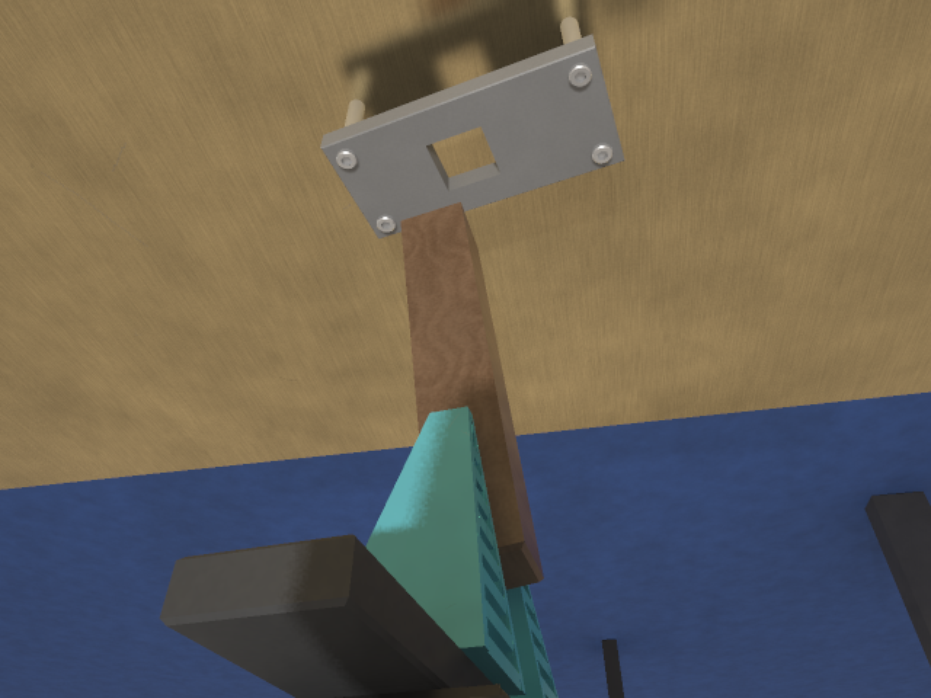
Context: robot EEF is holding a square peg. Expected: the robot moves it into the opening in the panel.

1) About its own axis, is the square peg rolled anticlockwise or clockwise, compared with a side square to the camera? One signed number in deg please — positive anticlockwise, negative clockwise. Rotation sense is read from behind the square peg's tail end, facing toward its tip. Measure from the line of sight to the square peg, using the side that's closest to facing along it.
11.4
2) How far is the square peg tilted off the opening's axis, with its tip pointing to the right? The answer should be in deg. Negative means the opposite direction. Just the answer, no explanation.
-6.6
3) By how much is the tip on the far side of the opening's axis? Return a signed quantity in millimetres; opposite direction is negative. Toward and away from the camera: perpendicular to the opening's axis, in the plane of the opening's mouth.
2.6
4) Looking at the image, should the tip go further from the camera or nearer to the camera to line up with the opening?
nearer
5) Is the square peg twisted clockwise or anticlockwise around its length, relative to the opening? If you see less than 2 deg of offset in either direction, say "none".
clockwise
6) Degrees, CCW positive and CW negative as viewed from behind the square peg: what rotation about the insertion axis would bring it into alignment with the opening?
5.3°
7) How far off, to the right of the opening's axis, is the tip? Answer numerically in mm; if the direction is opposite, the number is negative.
-6.1
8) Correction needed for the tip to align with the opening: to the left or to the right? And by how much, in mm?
6.1 mm right
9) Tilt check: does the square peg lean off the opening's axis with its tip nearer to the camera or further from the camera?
further
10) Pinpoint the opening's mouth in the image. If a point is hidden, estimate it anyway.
(464, 160)
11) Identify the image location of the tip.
(440, 232)
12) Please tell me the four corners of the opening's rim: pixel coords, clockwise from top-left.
(425, 145), (480, 126), (500, 173), (448, 191)
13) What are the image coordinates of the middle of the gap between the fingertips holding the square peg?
(465, 441)
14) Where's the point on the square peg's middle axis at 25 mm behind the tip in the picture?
(449, 299)
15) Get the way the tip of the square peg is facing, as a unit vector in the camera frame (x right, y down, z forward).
[-0.12, -0.74, 0.67]
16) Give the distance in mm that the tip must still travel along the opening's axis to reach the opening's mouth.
29.1 mm
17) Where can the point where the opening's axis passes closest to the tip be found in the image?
(463, 225)
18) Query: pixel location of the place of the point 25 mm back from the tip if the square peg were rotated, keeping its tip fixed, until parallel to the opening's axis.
(437, 301)
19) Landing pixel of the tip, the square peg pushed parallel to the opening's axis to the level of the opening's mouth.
(442, 167)
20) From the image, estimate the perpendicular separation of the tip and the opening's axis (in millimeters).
6.6
